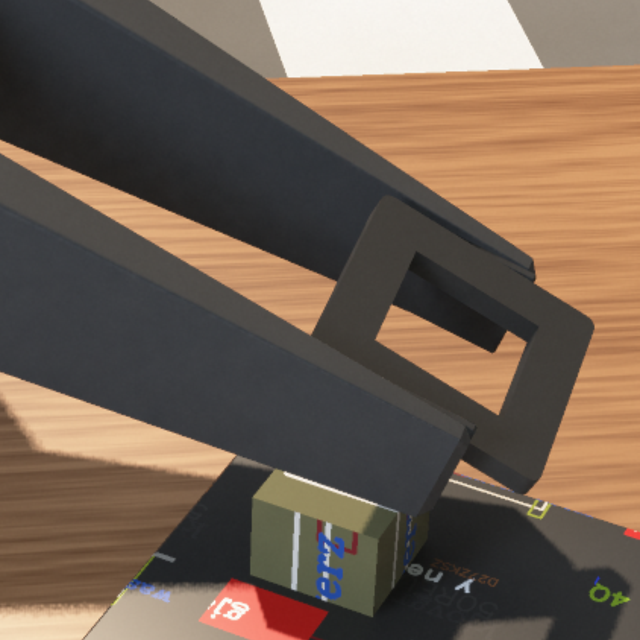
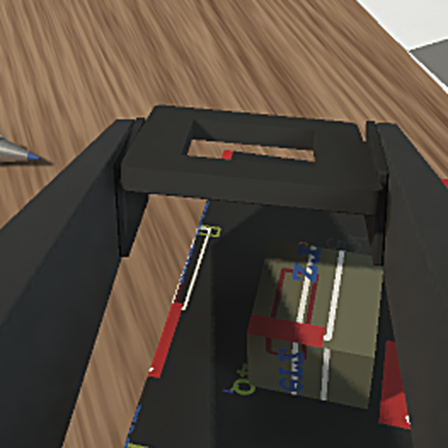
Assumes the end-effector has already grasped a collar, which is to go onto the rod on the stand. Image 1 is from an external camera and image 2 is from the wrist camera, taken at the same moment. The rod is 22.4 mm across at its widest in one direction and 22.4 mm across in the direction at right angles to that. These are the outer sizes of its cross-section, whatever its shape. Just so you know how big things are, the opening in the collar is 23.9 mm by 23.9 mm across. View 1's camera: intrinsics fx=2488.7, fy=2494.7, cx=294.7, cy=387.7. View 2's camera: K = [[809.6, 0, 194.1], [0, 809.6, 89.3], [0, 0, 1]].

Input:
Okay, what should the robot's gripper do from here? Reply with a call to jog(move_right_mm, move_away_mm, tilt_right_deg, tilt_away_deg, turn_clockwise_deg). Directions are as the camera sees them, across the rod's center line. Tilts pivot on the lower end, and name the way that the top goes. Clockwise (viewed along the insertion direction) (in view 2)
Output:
jog(12.7, -12.7, -5, -26, 9)

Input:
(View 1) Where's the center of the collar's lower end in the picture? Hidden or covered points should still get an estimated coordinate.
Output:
(446, 349)

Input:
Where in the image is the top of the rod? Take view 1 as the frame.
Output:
(344, 479)

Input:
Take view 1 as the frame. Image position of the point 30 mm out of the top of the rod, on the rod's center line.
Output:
(353, 329)

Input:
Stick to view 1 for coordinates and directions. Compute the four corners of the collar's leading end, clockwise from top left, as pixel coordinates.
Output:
(373, 207), (584, 337), (525, 500), (297, 361)

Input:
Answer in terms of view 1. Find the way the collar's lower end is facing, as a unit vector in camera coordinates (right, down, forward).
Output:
[-0.42, 0.59, 0.69]

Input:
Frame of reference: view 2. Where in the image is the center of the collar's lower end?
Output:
(250, 163)

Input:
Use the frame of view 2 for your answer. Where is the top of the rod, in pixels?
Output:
(318, 294)

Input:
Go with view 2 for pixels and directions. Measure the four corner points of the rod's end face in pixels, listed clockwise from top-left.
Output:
(269, 239), (384, 257), (374, 357), (246, 333)

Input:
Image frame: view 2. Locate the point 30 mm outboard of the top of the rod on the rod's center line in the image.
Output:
(324, 178)

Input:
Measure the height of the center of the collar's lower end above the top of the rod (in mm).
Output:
20.8 mm

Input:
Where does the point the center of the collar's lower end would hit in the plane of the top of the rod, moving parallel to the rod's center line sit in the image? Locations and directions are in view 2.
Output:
(252, 239)

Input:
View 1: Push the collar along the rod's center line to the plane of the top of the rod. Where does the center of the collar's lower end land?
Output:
(437, 450)
